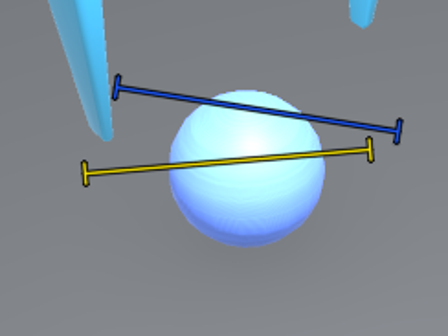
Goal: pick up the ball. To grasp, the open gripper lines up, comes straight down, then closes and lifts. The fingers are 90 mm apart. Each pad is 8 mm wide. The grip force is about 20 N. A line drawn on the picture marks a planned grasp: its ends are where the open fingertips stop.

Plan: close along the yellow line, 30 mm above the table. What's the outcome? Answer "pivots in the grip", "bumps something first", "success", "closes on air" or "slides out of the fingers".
success
